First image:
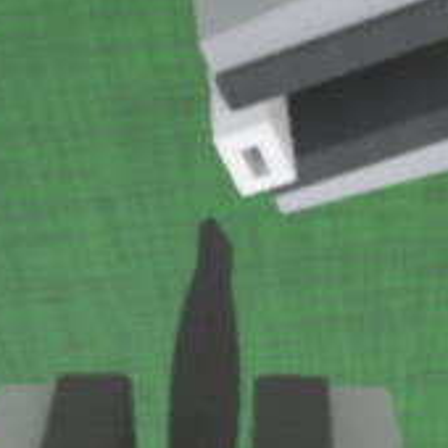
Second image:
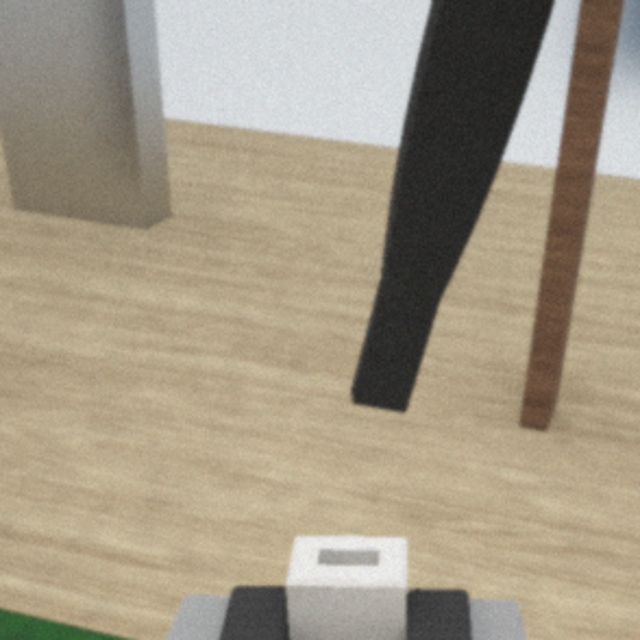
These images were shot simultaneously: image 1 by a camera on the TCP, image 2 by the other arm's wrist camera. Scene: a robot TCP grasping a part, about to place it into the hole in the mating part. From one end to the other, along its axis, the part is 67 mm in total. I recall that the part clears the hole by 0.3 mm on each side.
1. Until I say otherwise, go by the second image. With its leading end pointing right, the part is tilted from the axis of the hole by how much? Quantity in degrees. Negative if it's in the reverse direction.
-15
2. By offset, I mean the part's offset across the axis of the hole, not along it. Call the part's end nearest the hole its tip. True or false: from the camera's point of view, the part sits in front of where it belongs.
False
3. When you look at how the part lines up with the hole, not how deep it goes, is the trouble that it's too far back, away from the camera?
Yes
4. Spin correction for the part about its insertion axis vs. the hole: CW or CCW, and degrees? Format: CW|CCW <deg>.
CW 9
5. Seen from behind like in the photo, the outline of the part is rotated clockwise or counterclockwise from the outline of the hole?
counterclockwise
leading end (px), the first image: [217, 233]
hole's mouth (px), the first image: [255, 162]
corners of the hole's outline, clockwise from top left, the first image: [239, 150], [258, 144], [272, 174], [253, 180]
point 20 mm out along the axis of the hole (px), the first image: [268, 287]
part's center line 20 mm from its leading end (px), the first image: [209, 341]
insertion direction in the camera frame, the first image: [-0.07, -0.77, 0.63]
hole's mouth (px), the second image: [348, 557]
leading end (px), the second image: [377, 403]
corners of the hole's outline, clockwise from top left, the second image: [319, 548], [380, 549], [379, 566], [316, 565]
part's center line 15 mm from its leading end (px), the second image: [429, 222]
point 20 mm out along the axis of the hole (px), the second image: [342, 331]
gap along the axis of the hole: 12.1 mm
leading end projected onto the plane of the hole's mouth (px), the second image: [378, 527]
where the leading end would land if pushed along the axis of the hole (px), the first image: [212, 160]
